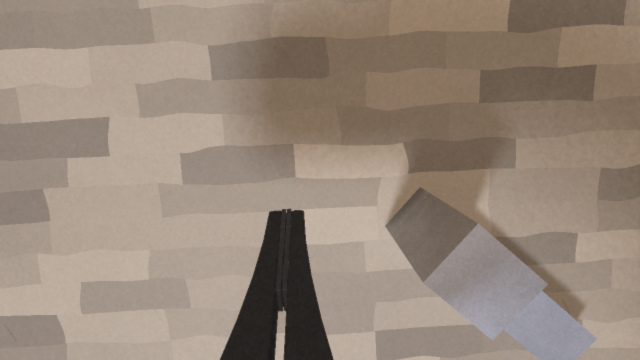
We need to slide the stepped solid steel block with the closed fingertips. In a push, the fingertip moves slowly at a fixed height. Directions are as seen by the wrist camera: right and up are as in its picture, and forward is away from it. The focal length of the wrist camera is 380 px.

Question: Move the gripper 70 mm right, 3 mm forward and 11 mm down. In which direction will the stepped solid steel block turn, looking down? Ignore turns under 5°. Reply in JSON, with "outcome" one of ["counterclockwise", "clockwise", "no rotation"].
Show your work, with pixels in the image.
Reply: The push goes from (287, 219) to (486, 248).
In the image, it goes mostly right.
The center of mass is at (475, 270). Projected to the push's height, it's at (511, 304).
The push's line passes above the center of mass.
Pushing right, above the center of mass, turns it clockwise.
Answer: {"outcome": "clockwise"}
